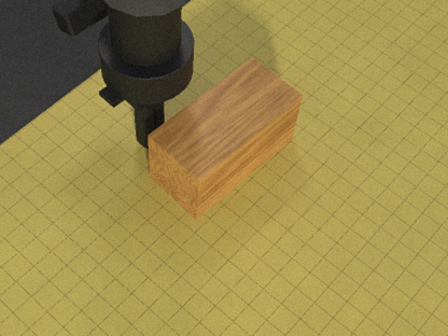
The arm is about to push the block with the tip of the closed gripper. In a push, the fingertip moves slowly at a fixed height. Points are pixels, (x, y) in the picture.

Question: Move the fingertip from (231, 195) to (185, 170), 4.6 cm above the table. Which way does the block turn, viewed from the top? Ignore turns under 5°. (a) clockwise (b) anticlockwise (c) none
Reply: a

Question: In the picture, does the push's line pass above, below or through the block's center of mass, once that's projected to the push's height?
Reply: Below it

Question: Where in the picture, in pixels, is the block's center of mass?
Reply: (224, 137)

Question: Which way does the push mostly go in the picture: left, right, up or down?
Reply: left
